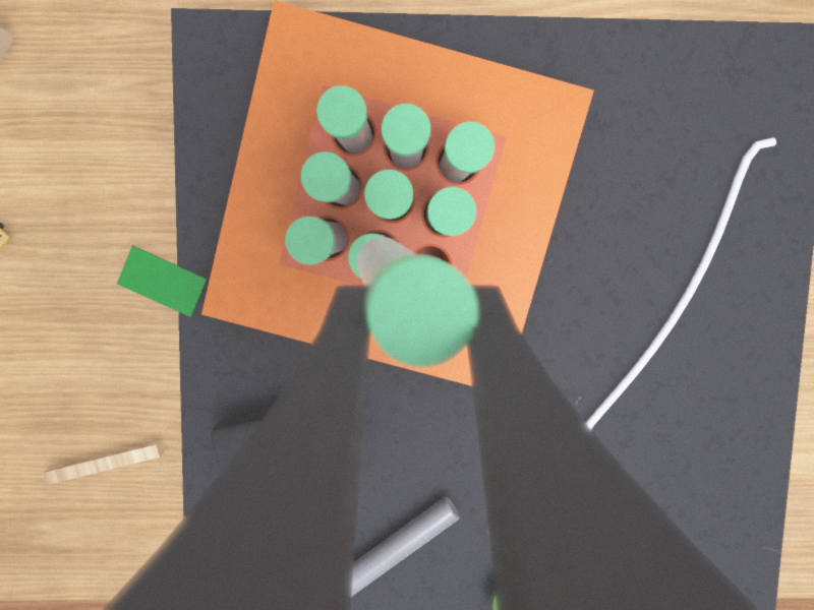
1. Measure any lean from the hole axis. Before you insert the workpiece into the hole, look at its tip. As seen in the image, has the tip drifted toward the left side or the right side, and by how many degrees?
The left side, 7 degrees

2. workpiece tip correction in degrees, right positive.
7

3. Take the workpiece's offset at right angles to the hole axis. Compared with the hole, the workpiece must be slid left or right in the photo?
Right

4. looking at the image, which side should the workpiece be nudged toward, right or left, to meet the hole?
right

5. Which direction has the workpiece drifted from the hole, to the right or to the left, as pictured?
It has drifted to the left.

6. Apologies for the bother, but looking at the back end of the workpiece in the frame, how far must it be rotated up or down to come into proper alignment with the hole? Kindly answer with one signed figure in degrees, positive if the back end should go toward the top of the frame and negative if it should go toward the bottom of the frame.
+2°

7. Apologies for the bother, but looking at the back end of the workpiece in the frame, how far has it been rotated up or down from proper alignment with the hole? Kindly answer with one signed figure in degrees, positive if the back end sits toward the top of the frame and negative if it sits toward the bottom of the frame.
-2°

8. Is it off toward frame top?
Yes

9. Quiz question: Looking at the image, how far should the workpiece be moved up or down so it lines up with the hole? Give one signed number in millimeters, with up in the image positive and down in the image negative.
-6.8 mm
